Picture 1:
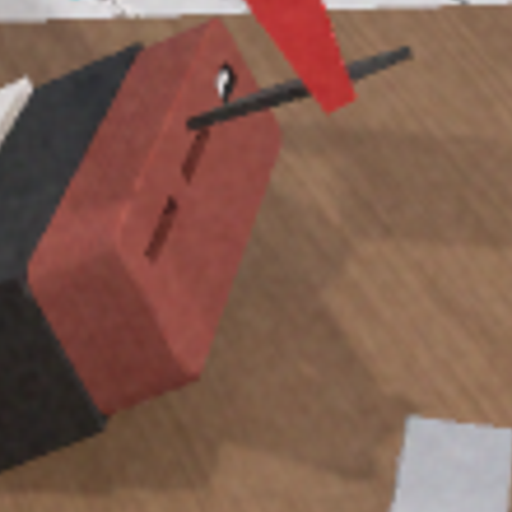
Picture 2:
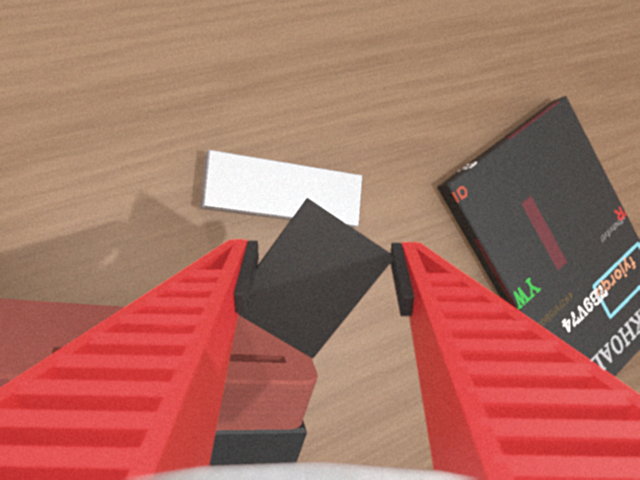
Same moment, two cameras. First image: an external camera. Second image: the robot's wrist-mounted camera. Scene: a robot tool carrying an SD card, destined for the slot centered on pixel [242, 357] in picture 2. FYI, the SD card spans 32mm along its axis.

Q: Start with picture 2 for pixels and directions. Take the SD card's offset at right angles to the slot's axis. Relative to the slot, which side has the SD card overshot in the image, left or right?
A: Right
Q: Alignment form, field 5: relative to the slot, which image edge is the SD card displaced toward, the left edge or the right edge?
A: Right edge
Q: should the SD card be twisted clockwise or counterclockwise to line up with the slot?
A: counterclockwise
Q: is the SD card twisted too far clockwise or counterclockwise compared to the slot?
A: clockwise
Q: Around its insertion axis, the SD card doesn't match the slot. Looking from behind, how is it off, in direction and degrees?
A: Clockwise by 16°
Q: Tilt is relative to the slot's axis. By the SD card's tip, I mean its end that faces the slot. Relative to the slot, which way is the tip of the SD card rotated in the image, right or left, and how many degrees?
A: Left, 20 degrees
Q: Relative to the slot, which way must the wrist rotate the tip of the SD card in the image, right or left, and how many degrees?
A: Right, 20 degrees
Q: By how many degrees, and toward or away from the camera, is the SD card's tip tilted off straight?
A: 7 degrees, toward the camera.
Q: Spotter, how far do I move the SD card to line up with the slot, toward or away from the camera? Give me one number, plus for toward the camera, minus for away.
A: -14.7 mm
